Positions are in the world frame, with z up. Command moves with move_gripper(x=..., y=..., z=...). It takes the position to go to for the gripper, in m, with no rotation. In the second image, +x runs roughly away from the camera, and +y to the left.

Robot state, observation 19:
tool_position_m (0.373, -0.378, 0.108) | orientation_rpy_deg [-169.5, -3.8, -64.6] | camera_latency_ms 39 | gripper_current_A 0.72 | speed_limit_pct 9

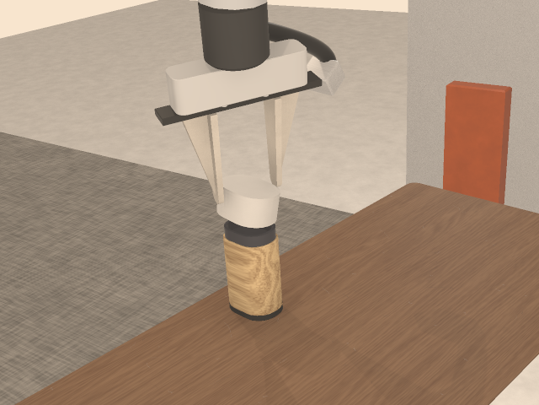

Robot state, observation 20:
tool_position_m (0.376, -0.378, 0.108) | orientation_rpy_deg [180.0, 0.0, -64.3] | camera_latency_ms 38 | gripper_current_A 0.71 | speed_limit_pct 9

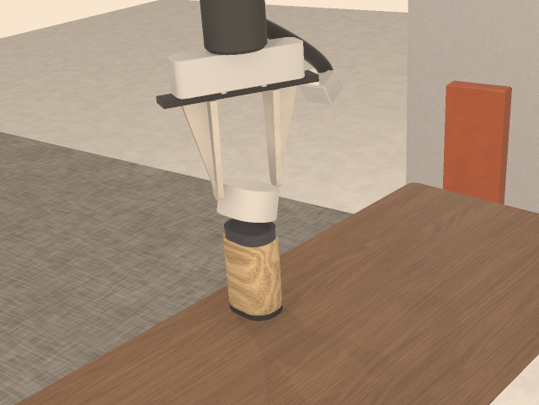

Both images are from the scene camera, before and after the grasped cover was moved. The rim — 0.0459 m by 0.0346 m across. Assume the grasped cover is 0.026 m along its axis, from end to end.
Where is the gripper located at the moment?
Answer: (0.376, -0.378, 0.108)

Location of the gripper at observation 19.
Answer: (0.373, -0.378, 0.108)
